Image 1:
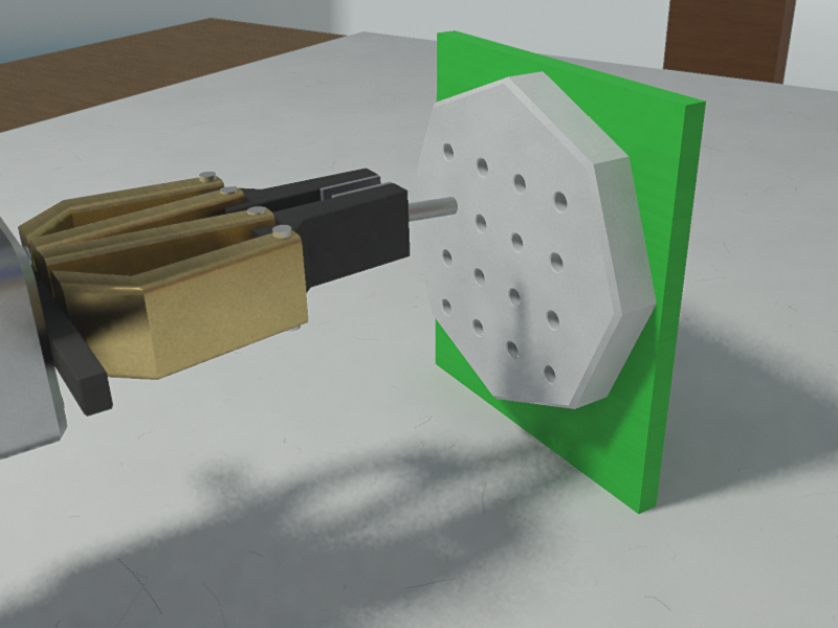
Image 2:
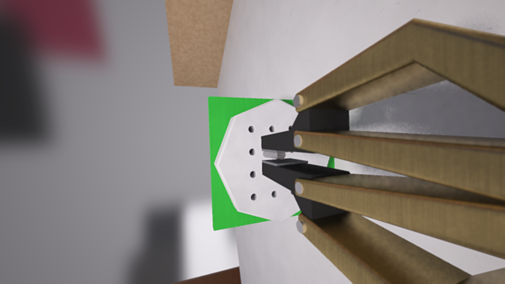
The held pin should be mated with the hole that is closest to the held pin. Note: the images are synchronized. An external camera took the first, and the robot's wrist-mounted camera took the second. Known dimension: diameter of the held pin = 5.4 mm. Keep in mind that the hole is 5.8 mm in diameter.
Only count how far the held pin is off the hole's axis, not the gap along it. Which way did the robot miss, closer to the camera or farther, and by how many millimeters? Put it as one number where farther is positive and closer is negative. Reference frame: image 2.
+2 mm
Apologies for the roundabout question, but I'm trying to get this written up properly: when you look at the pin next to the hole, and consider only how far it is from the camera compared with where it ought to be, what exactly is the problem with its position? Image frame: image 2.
It's too far from the camera
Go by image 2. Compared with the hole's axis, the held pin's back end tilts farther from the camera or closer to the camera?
Closer
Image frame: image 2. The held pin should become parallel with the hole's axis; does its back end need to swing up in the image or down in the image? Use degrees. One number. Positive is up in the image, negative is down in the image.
-1
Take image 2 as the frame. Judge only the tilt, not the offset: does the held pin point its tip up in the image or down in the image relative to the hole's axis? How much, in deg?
Down, 1 deg
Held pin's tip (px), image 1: [452, 205]
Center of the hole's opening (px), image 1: [518, 184]
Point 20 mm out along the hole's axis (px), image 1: [465, 196]
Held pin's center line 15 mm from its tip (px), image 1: [410, 212]
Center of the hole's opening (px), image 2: [252, 151]
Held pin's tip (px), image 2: [266, 153]
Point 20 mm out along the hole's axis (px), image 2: [261, 153]
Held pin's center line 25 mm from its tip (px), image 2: [279, 154]
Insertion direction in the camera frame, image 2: [-0.33, 0.01, 0.95]
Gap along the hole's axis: 24 mm
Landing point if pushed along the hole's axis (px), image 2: [255, 152]
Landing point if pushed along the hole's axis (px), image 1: [517, 190]
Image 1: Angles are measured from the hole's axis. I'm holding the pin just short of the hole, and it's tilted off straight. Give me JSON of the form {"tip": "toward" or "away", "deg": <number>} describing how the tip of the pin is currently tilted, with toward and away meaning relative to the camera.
{"tip": "away", "deg": 4}
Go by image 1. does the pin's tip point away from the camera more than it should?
yes
